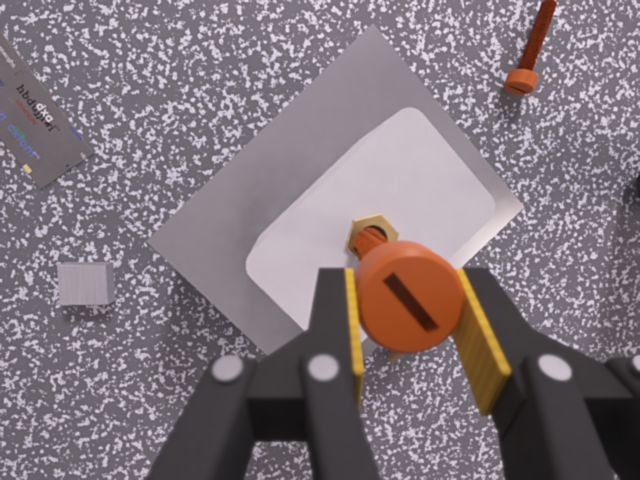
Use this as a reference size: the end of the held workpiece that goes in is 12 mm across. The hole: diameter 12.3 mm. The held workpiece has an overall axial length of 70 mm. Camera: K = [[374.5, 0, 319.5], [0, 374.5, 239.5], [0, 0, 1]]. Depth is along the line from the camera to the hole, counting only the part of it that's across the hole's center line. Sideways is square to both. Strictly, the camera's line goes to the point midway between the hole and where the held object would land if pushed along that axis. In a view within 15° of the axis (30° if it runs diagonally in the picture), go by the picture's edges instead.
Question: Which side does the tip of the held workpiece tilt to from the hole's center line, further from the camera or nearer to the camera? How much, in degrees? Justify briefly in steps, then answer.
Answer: Tip at (368, 242)
50 mm back along its center line: (392, 278)
If it were straight, that would be at (413, 267)
The difference has a component of 12.0 px nearer to the camera
At about 3.74 px/mm, that's 12.0 / 3.74 = 3.2 mm
Its tail end leans asin(3.2 / 50) = 4° that way, so its tip points further from the camera
=> further, 4°
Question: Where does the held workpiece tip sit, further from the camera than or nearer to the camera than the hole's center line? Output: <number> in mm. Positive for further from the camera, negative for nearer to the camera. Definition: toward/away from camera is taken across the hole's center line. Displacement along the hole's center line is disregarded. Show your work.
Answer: Tip at (368, 242), hole at (372, 240)
Gap along the axis ≈ 3.5 mm
Pushed straight in, it lands at (366, 241)
Its miss has a component of 5.3 px nearer to the camera
Scale that way ≈ 2.45 px/mm
Offset = 5.3 / 2.45 = 2.2 mm
=> -2.2
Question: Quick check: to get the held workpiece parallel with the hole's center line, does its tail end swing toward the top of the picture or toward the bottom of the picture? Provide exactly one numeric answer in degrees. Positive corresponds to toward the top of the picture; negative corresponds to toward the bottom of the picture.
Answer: 6
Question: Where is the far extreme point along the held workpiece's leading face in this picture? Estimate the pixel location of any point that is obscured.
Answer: (381, 249)
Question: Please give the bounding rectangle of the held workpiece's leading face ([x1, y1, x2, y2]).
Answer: [353, 228, 383, 257]
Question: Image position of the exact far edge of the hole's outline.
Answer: (386, 247)
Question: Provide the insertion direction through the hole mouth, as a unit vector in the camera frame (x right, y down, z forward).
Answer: [-0.10, -0.12, 0.99]
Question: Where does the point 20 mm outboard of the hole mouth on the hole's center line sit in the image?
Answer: (386, 247)
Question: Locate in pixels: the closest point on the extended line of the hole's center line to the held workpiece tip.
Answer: (374, 241)
